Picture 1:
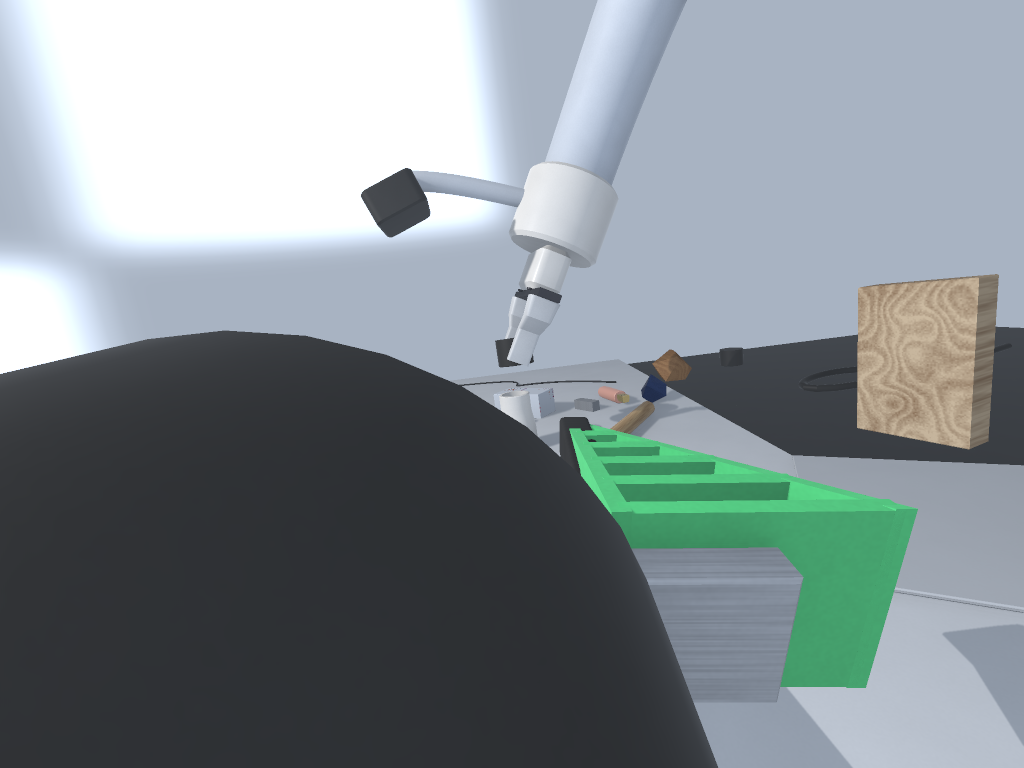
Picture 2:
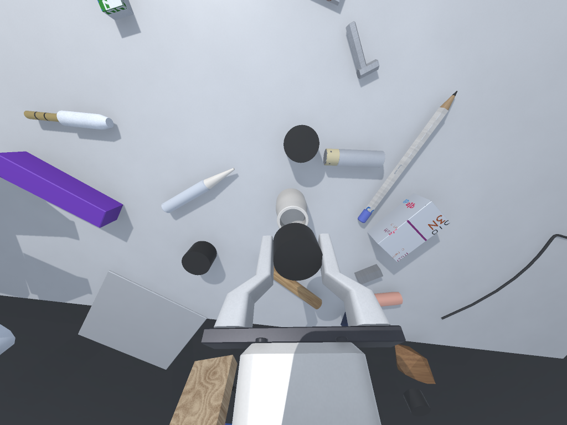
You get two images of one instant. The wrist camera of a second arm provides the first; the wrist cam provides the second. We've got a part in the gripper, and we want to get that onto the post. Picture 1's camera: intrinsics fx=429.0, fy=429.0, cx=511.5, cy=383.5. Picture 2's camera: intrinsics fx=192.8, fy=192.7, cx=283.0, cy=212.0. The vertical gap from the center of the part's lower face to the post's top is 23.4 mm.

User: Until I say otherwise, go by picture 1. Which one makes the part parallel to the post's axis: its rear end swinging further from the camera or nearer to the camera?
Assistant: nearer

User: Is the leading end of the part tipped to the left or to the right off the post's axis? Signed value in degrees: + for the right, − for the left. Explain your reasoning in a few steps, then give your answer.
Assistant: Leading end at (516, 364)
20 mm back along its center line: (512, 339)
If it were straight, that would be at (513, 339)
The difference has a component of 0.2 px to the left
At about 1.26 px/mm, that's 0.2 / 1.26 = 0.2 mm
Its rear end leans asin(0.2 / 20) = 1° that way, so its leading end points to the right
Answer: 1
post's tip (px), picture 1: (514, 393)
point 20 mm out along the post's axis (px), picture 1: (510, 369)
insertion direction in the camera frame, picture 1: [0.13, 0.98, 0.17]
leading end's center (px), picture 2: (294, 241)
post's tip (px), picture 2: (292, 221)
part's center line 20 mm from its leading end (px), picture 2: (298, 259)
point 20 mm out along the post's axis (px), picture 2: (294, 232)
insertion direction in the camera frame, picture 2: [0.00, -0.36, 0.93]
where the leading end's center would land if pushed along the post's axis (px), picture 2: (292, 227)
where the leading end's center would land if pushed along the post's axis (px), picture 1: (520, 392)
